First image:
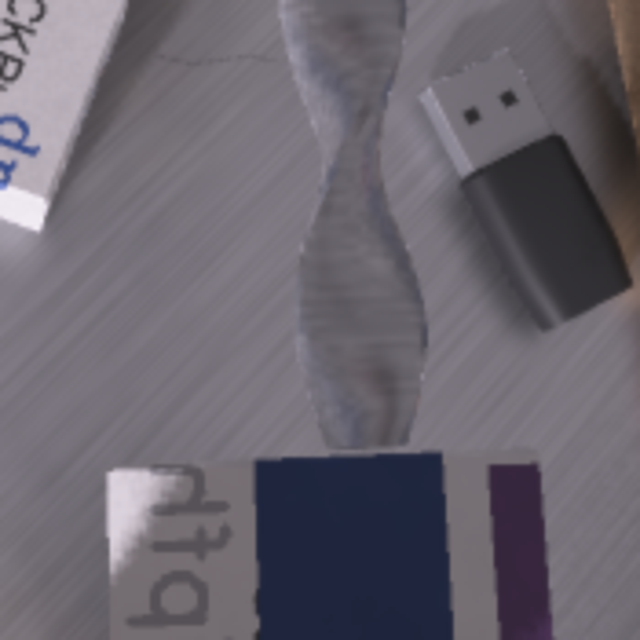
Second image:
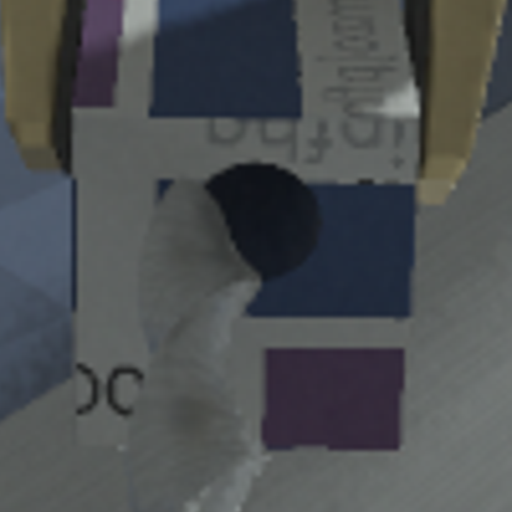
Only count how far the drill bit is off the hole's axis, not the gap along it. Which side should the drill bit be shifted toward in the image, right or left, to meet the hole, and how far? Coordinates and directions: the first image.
Left, 4.1 mm
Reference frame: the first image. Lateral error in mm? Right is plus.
4.1 mm
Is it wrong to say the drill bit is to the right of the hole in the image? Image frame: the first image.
No
